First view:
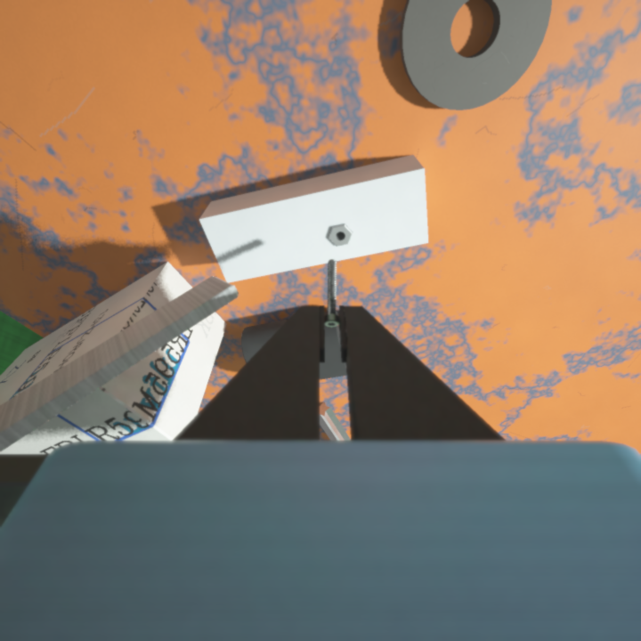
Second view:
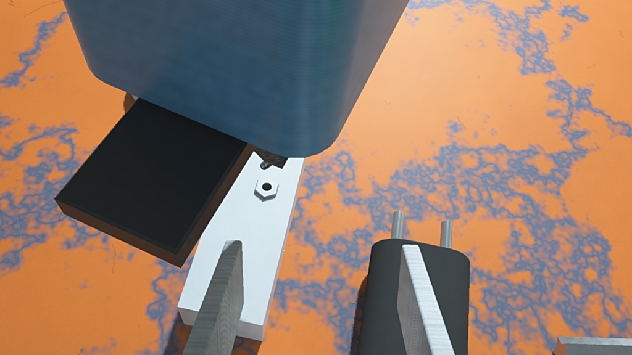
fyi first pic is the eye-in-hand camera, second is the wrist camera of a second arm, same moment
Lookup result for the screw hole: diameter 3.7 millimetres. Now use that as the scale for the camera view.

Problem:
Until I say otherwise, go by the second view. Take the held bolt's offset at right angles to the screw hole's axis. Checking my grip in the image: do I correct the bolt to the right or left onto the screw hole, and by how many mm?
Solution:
Right, 1.3 mm
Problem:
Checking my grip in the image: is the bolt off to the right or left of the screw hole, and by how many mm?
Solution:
Left, 1.3 mm
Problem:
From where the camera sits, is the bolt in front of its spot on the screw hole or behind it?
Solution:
in front
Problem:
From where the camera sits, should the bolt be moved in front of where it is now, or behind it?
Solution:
behind
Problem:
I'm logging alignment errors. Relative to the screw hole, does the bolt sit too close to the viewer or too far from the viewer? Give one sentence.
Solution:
It sits too close to the viewer.
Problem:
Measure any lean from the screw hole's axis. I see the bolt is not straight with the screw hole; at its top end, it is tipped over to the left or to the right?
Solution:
It is tipped to the right.
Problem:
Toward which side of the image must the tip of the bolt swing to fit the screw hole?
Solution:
Right
